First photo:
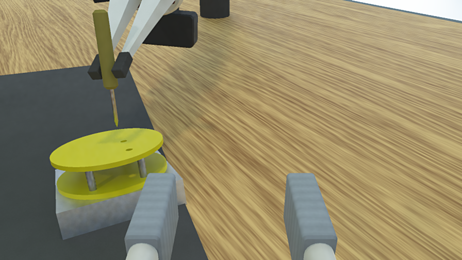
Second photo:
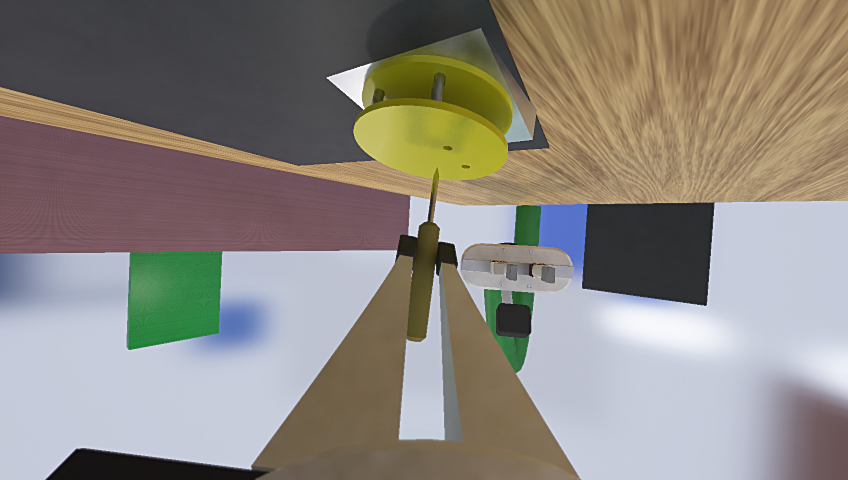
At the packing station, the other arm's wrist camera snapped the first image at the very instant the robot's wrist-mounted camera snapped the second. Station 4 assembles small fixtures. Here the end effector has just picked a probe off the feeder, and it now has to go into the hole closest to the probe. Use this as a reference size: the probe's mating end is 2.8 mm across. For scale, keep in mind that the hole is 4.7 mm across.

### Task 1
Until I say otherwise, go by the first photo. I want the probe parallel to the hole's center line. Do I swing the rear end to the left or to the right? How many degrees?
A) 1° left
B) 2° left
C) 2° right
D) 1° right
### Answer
B

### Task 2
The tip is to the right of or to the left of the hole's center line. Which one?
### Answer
Left

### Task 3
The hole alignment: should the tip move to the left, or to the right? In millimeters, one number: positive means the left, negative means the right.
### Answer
-2.6

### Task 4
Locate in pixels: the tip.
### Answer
(117, 126)

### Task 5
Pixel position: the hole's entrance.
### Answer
(123, 141)

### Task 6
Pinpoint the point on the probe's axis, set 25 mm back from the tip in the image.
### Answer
(112, 92)

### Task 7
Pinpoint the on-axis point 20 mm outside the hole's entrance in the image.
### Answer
(118, 114)

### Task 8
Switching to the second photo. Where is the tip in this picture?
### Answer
(437, 167)

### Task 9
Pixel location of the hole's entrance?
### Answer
(447, 148)

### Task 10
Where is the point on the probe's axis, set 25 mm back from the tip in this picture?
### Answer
(430, 218)

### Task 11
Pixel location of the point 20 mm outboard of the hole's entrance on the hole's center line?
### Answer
(441, 187)

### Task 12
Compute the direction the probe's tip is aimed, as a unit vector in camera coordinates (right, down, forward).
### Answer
[0.13, -0.97, 0.18]

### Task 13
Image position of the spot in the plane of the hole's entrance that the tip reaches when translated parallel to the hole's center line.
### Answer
(441, 146)

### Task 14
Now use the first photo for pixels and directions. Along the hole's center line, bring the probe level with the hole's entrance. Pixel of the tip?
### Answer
(119, 141)
